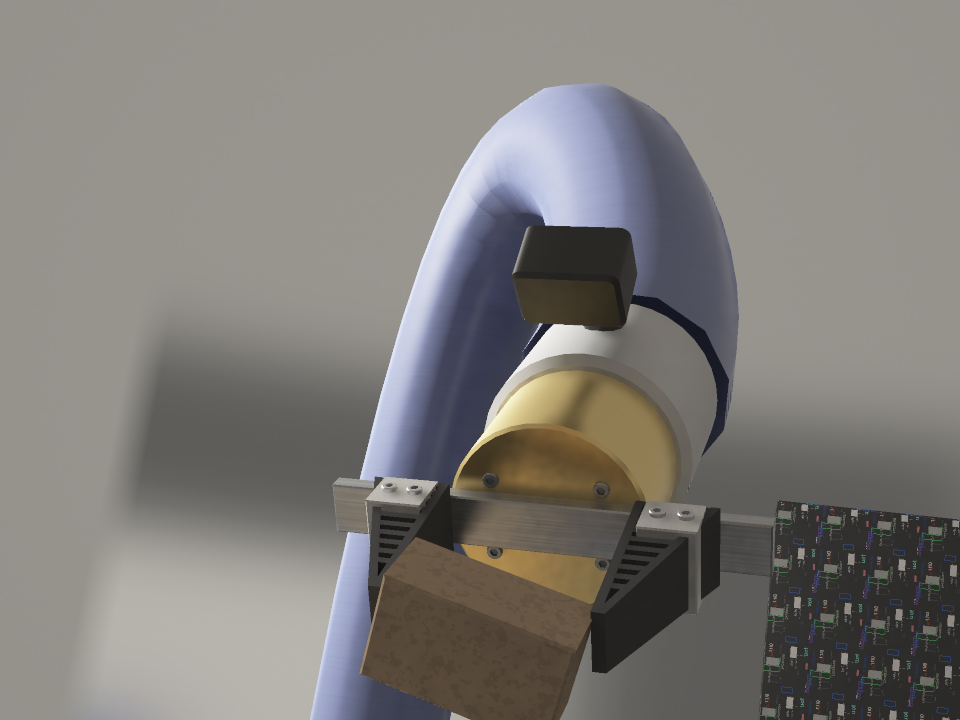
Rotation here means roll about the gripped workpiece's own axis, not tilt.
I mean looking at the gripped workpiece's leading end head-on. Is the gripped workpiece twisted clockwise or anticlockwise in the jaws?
clockwise
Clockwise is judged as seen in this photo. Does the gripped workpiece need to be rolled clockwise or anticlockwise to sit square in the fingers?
anticlockwise
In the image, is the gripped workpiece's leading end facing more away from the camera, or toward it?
toward
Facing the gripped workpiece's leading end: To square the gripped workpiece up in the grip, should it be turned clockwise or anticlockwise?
anticlockwise
